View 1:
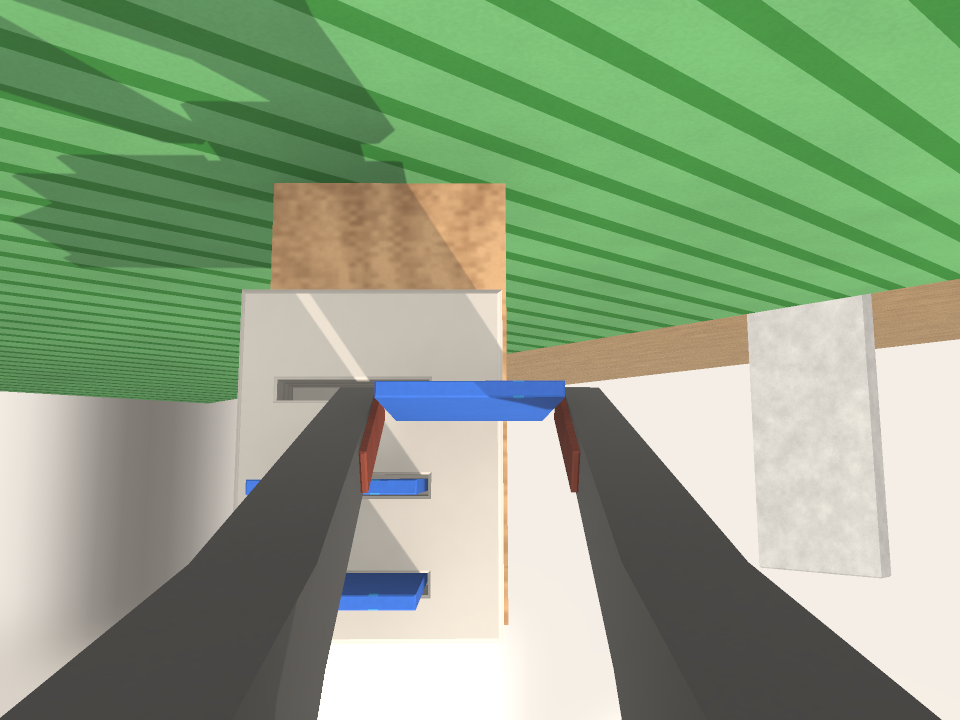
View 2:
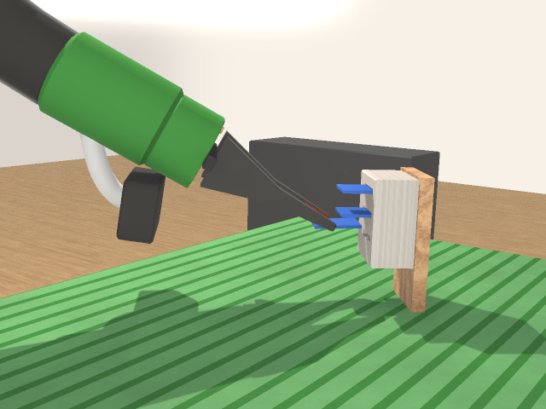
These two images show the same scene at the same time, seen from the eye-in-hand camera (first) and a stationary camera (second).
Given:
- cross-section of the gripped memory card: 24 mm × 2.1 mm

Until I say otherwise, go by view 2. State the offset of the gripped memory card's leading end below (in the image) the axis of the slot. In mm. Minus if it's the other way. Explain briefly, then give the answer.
Leading end at (358, 222), slot at (365, 235)
Gap along the axis ≈ 1.3 mm
Pushed straight in, it lands at (360, 222)
Its miss has a component of 12.5 px toward the top of the picture
Scale that way ≈ 1.46 px/mm
Offset = 12.5 / 1.46 = 8.6 mm
Final answer: -8.6
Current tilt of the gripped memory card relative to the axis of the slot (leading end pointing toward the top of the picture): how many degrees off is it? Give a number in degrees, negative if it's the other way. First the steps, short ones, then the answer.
Leading end at (358, 222)
30 mm back along its center line: (315, 223)
If it were straight, that would be at (315, 222)
The difference has a component of 1.1 px toward the bottom of the picture
At about 1.44 px/mm, that's 1.1 / 1.44 = 0.8 mm
Its rear end leans asin(0.8 / 30) = 2° that way, so its leading end points toward the top of the picture
Final answer: +2
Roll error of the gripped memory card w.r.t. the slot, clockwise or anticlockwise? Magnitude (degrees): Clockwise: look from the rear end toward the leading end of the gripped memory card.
0°
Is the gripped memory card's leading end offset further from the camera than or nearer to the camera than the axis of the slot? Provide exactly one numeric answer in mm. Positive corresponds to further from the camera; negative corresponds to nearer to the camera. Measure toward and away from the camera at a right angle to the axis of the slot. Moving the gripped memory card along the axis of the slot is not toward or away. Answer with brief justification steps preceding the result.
Leading end at (358, 222), slot at (365, 235)
Gap along the axis ≈ 1.3 mm
Pushed straight in, it lands at (360, 222)
Its miss has a component of 5.7 px further from the camera
Scale that way ≈ 0.32 px/mm
Offset = 5.7 / 0.32 = 17.8 mm
Final answer: +17.8
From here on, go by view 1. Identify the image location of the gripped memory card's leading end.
(469, 414)
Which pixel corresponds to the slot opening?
(352, 389)
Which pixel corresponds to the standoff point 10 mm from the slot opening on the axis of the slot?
(343, 382)
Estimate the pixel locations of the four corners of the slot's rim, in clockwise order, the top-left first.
(276, 379), (429, 379), (429, 400), (276, 400)
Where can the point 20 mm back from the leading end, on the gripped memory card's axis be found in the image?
(469, 400)
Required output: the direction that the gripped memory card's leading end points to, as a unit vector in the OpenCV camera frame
[-0.01, 0.17, 0.99]
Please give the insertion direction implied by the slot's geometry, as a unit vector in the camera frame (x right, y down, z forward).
[-0.01, 0.14, 0.99]
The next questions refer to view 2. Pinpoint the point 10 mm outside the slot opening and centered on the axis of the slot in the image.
(351, 235)
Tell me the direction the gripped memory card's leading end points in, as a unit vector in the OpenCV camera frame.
[1.00, -0.01, 0.08]
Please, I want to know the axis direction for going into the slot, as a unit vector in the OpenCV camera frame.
[1.00, 0.01, 0.09]
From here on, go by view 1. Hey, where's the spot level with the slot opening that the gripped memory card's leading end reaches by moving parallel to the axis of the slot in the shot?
(469, 415)
